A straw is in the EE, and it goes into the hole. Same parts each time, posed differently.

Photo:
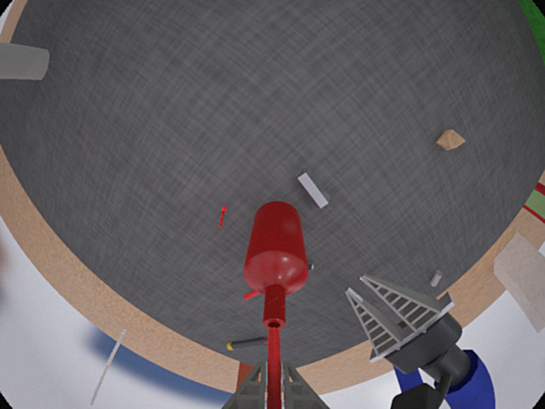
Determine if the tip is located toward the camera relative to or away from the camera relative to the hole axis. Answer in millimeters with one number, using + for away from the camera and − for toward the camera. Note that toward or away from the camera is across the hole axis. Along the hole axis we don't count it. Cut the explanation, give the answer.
1.4
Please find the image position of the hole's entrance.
(274, 325)

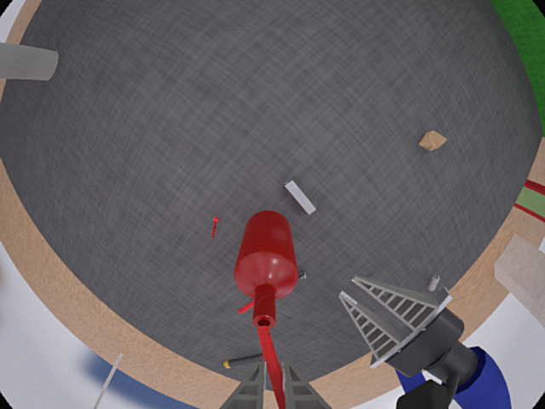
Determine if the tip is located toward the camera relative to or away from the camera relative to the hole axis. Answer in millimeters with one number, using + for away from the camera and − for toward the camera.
1.3
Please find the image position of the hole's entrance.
(263, 323)

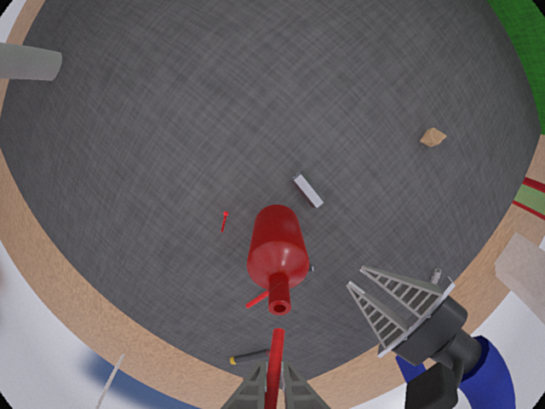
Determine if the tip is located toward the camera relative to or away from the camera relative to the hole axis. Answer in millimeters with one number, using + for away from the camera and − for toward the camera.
9.3
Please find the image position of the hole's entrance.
(279, 308)

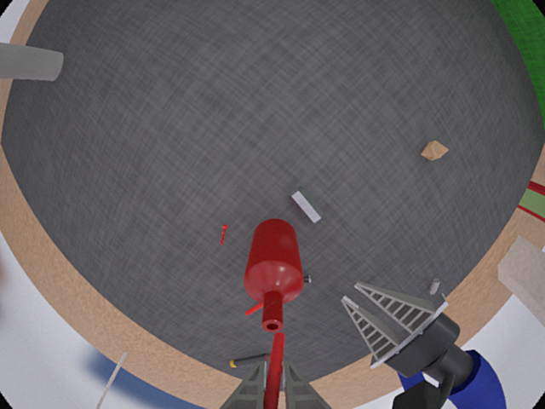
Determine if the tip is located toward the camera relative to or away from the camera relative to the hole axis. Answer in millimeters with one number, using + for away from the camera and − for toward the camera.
-3.0
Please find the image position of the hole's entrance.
(272, 326)

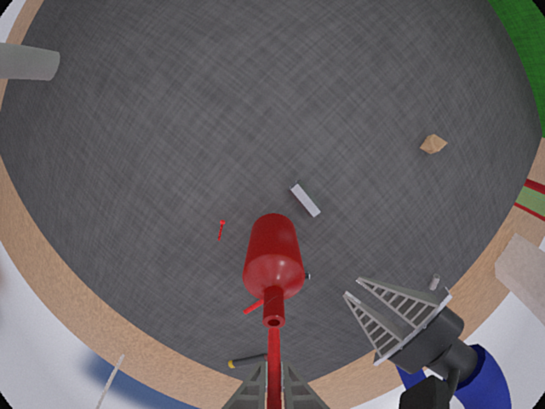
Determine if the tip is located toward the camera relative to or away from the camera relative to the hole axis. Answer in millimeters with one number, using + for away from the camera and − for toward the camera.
0.0
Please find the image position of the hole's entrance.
(273, 322)
